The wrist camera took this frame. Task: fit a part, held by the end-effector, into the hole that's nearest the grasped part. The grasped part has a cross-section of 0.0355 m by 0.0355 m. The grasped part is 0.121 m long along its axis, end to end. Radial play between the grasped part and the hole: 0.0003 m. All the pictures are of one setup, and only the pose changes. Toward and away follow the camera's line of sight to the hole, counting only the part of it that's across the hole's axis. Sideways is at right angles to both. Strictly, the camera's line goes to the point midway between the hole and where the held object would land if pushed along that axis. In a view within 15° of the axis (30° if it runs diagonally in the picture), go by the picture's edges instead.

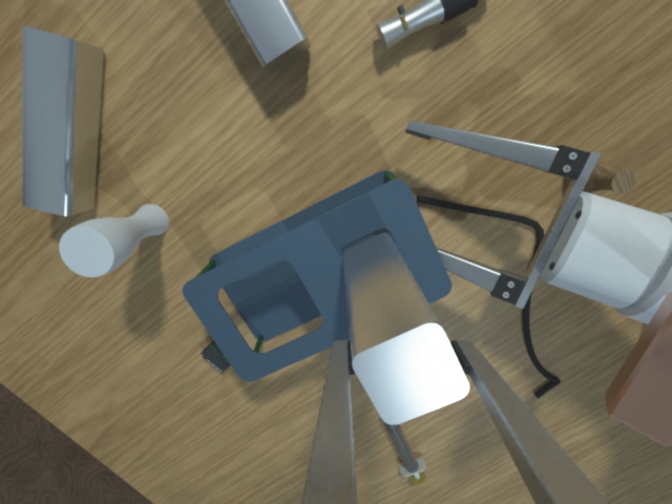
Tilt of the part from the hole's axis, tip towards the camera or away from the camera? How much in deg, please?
0°
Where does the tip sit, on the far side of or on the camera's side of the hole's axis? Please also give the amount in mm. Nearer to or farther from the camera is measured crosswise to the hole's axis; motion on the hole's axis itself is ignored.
0 mm
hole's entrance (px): [373, 260]
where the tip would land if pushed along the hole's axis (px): [374, 260]
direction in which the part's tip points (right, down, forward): [-0.01, -0.30, 0.96]
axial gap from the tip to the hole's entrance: 7 mm

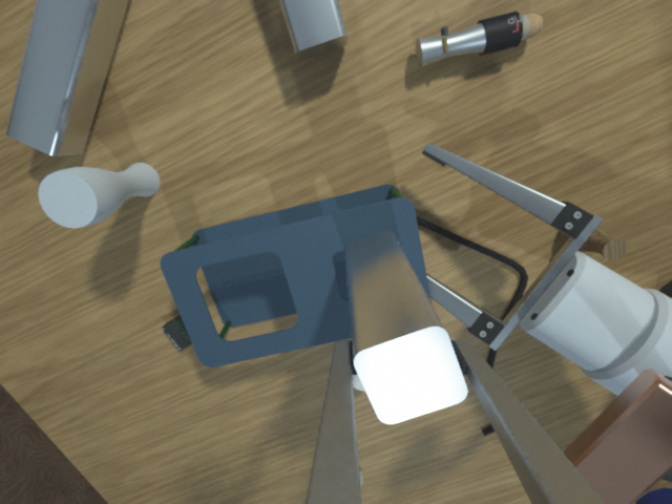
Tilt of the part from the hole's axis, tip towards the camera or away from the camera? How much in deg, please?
1° towards
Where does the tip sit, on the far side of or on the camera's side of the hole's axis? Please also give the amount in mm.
7 mm to the camera's side
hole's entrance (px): [362, 272]
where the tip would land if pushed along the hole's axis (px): [375, 260]
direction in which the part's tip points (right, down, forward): [0.00, -0.32, 0.95]
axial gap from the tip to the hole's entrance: 0 mm

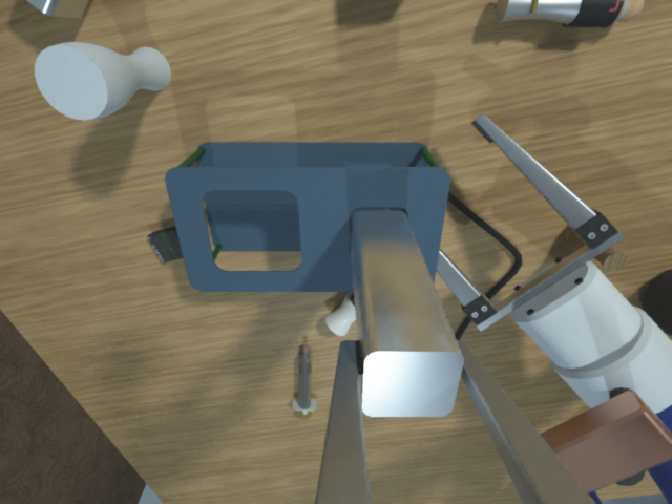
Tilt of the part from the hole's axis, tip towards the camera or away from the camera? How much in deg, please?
0°
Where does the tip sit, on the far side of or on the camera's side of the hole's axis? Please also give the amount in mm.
0 mm
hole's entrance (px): [378, 233]
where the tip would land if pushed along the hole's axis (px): [377, 233]
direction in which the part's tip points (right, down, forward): [0.00, -0.49, 0.87]
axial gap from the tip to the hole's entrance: 3 mm

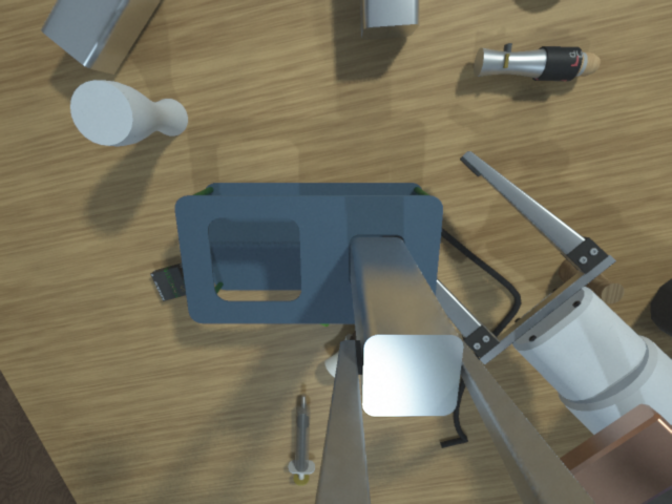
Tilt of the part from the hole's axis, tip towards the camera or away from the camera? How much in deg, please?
0°
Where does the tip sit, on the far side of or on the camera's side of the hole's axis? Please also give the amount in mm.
0 mm
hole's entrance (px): [376, 261]
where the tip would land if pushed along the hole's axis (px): [376, 261]
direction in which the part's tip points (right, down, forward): [0.00, -0.31, 0.95]
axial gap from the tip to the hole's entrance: 2 mm

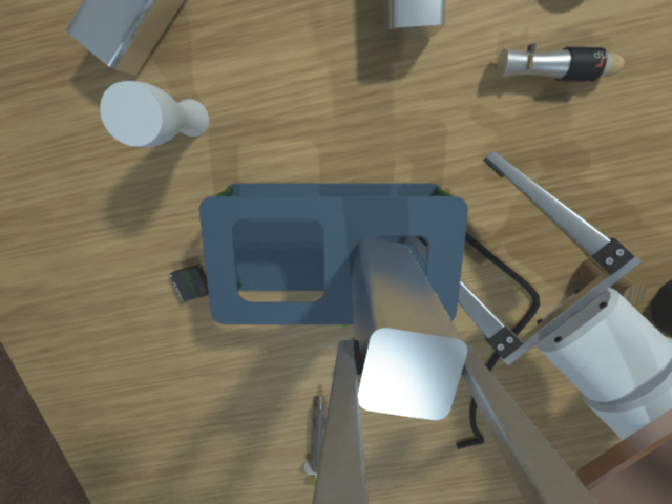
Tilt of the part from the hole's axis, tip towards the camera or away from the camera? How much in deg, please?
2° away
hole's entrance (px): [400, 262]
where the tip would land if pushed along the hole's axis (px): [379, 265]
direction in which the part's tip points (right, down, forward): [0.02, -0.28, 0.96]
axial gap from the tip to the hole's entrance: 1 mm

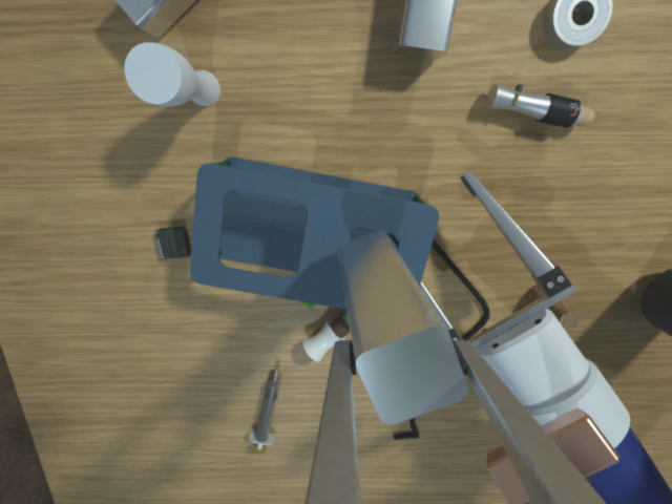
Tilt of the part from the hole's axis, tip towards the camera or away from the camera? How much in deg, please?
2° towards
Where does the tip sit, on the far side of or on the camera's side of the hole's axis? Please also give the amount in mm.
7 mm to the camera's side
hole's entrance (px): [371, 255]
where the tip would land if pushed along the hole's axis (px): [365, 247]
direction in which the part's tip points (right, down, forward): [-0.05, -0.32, 0.95]
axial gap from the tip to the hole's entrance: 28 mm

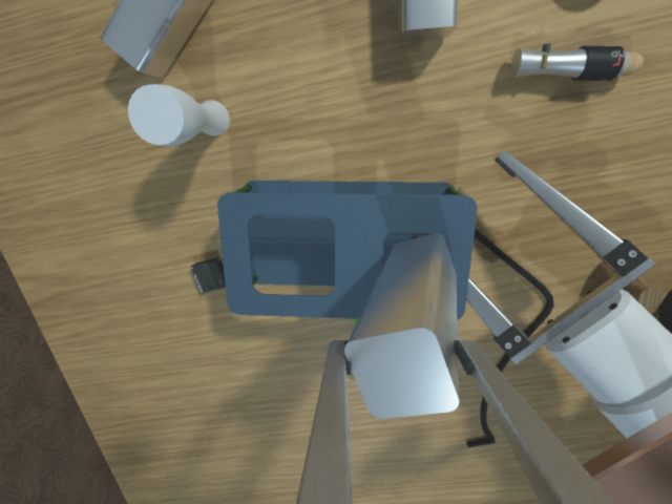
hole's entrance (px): [409, 259]
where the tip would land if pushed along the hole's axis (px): [421, 257]
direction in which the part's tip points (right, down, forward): [0.29, -0.30, 0.91]
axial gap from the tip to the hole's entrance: 11 mm

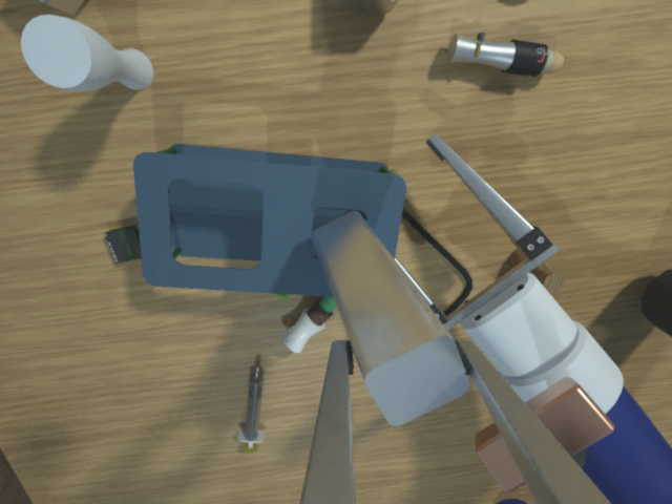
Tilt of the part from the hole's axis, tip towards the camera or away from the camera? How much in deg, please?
8° towards
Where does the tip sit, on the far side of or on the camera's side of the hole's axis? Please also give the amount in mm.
1 mm to the far side
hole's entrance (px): [338, 235]
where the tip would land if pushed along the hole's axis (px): [342, 235]
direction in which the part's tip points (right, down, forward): [-0.21, -0.44, 0.87]
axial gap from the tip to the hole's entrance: 15 mm
